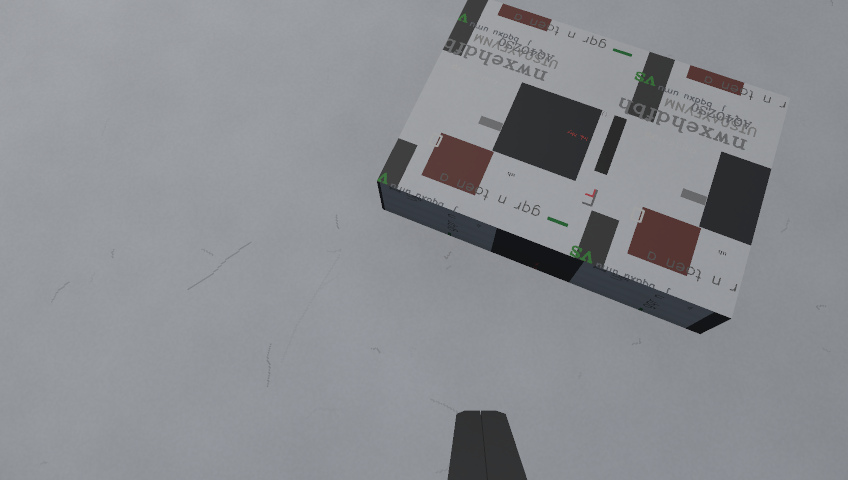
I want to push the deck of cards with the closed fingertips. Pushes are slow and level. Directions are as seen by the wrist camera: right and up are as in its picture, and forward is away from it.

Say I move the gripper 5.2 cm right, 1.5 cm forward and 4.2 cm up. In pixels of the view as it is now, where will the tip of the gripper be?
(689, 229)

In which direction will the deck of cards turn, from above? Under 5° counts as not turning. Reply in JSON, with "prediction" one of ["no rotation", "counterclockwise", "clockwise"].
{"prediction": "counterclockwise"}
